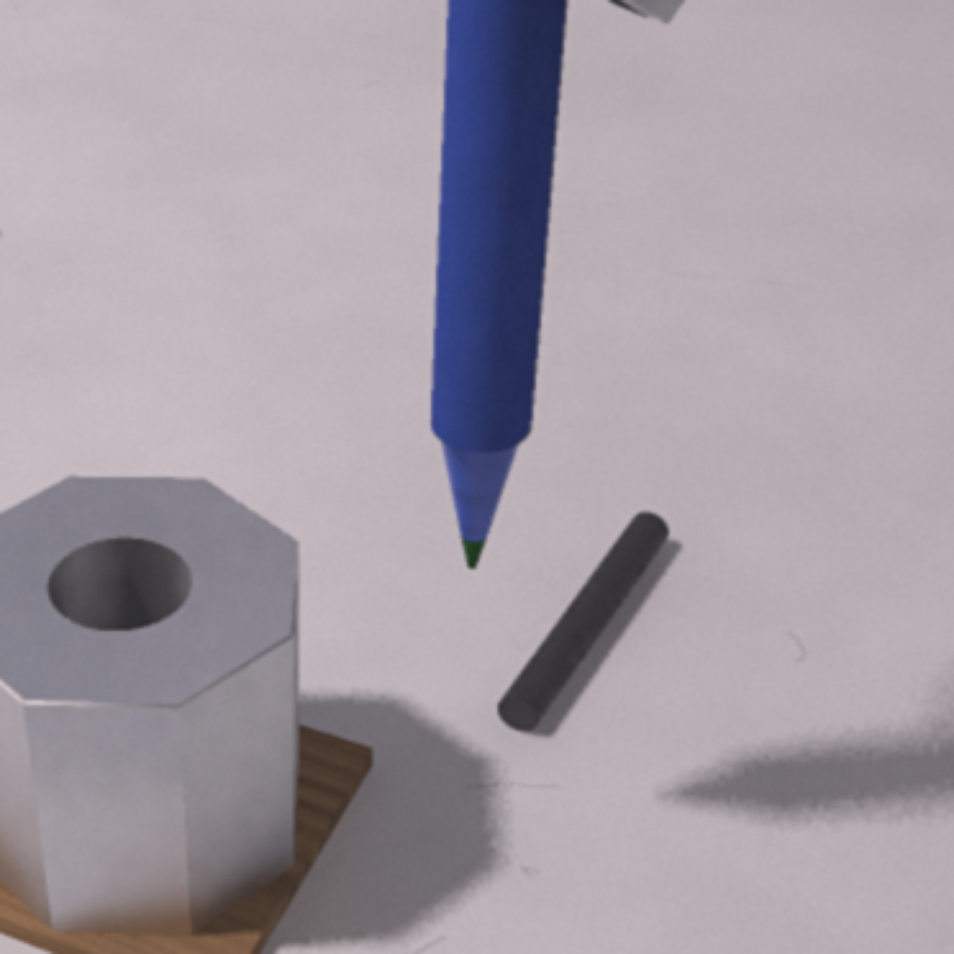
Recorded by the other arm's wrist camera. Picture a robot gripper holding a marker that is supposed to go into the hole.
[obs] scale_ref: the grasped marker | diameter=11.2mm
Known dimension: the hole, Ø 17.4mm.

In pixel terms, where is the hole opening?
(119, 583)

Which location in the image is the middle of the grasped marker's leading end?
(472, 566)

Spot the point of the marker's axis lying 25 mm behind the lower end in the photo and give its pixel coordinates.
(483, 389)

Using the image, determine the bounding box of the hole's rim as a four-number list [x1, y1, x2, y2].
[48, 537, 192, 631]

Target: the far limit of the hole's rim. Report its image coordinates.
(124, 537)

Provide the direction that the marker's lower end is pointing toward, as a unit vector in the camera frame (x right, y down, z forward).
[0.07, 0.76, 0.65]

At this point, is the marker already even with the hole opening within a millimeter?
yes

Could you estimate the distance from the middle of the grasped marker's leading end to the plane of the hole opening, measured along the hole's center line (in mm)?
0.2

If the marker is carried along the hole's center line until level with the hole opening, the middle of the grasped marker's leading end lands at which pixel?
(471, 567)

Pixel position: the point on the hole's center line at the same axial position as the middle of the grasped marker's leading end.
(119, 582)

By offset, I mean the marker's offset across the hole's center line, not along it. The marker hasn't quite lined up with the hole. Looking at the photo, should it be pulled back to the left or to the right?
It should be pulled back to the left.

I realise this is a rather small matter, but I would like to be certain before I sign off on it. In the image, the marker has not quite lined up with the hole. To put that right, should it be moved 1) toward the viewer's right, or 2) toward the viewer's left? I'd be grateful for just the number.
2
